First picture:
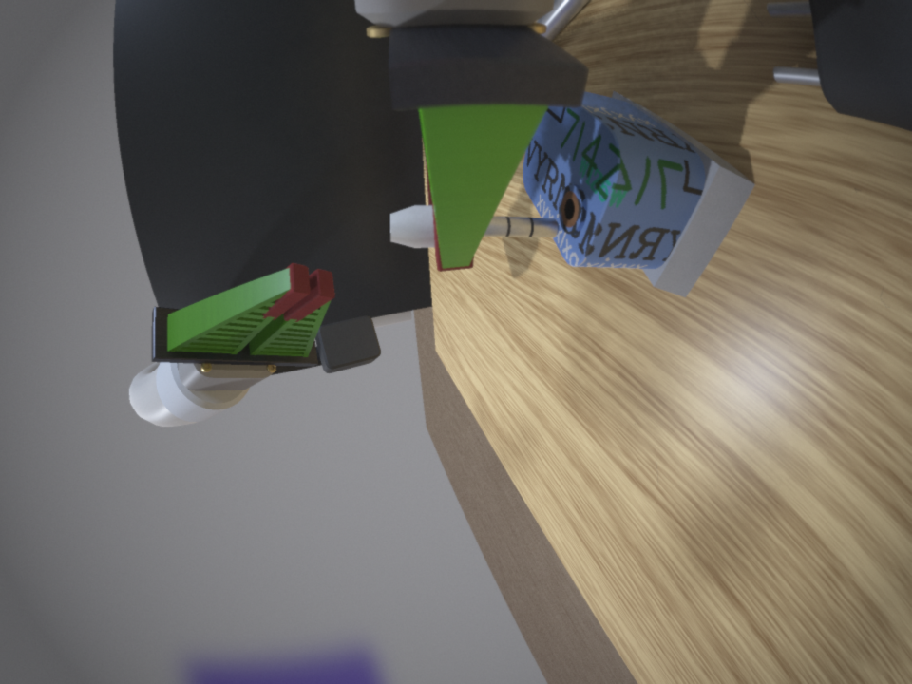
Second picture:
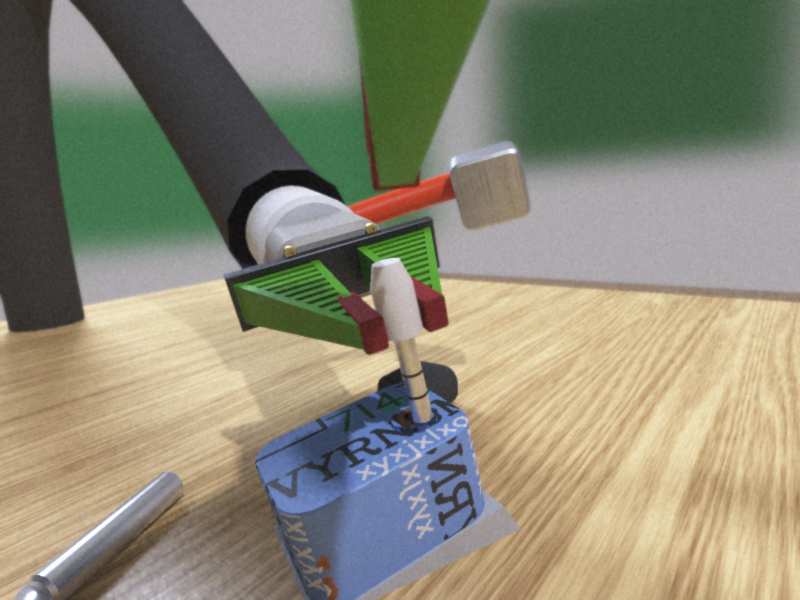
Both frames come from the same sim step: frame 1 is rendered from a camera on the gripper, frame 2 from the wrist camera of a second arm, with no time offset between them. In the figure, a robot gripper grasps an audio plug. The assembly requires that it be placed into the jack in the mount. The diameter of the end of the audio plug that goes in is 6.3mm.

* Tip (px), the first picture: (556, 228)
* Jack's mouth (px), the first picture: (569, 209)
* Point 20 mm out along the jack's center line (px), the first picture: (508, 205)
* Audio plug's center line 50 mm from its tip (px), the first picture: (397, 227)
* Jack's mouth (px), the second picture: (414, 415)
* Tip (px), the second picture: (423, 419)
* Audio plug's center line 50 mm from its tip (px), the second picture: (387, 268)
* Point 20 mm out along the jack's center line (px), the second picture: (400, 360)
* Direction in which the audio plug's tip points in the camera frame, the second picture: [0.22, 0.93, 0.29]
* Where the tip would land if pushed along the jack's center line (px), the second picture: (424, 425)
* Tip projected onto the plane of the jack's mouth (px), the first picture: (561, 228)
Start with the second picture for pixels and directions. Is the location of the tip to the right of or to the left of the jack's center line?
Right
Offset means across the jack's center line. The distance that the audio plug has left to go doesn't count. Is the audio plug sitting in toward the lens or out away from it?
in
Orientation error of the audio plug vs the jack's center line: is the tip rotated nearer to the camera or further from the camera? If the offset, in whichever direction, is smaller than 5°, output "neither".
neither
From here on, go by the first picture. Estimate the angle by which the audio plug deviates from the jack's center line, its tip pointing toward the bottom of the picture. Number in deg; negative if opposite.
0
